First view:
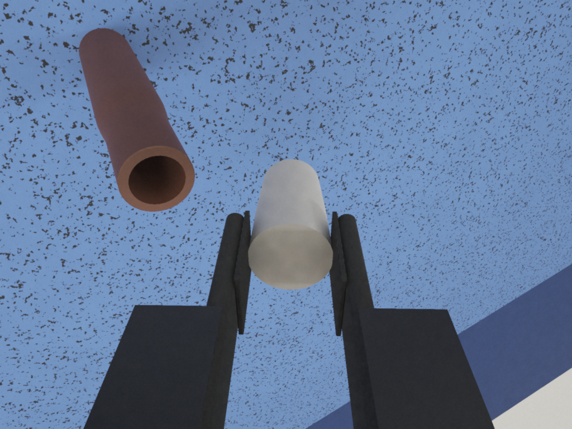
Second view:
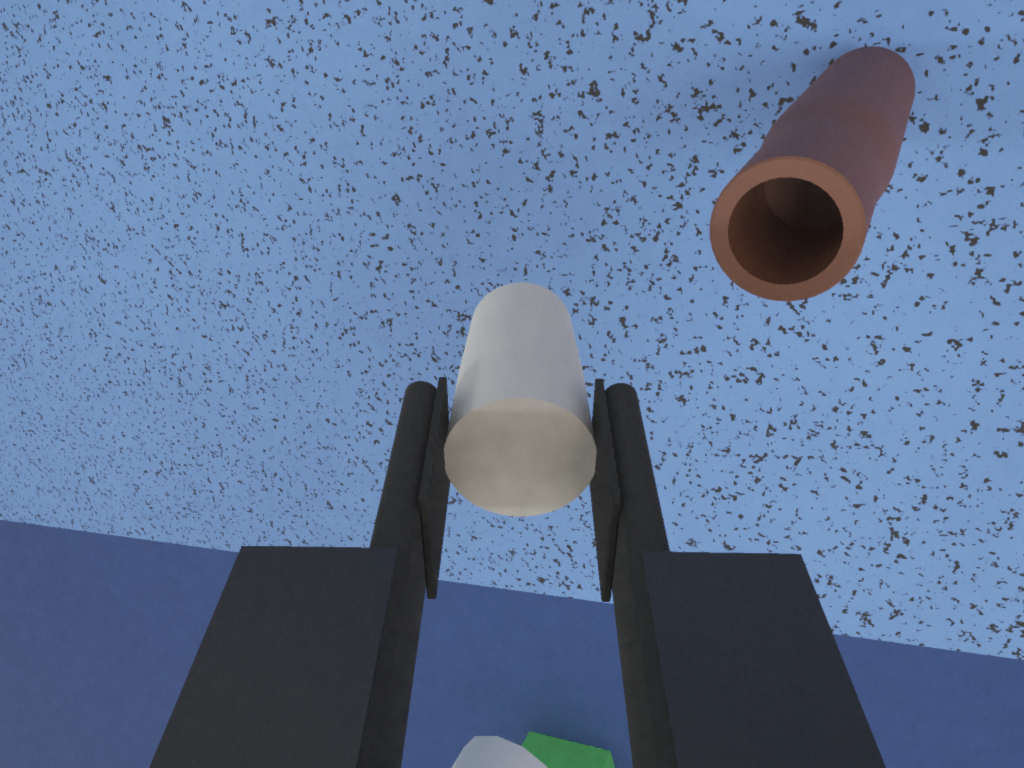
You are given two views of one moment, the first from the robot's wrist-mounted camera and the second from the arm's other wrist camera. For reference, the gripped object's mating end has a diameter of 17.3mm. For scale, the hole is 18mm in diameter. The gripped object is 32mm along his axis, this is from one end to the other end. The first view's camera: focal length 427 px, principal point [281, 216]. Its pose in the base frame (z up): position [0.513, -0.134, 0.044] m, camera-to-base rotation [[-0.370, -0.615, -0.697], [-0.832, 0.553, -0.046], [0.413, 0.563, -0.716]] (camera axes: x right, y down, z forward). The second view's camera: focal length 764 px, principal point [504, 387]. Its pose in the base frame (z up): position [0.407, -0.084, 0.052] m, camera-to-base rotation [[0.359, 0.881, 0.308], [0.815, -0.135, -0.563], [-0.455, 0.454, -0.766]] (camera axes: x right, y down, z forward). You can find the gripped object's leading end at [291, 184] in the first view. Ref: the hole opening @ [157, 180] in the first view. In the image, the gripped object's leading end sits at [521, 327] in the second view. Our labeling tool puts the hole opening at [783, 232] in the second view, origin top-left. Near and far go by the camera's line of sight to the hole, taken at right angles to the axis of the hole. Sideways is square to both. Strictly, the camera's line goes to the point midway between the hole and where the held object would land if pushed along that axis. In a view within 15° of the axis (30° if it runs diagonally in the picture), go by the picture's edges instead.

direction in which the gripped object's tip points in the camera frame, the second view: [0.02, -0.57, 0.82]
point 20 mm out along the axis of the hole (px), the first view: [172, 215]
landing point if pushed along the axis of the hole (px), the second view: [598, 258]
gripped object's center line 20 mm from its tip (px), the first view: [290, 226]
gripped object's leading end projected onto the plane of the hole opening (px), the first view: [248, 133]
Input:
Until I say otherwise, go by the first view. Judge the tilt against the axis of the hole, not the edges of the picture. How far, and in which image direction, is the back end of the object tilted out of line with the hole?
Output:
22° to the left
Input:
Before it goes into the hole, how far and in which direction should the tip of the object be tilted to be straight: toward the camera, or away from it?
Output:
13° toward the camera
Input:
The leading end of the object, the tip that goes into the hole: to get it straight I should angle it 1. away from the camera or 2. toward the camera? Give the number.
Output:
2
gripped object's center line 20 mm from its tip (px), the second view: [520, 403]
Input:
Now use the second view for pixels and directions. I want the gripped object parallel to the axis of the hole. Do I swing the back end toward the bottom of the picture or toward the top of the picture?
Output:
up
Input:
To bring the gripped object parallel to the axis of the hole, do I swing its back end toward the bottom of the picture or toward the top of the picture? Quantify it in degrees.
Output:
4° up
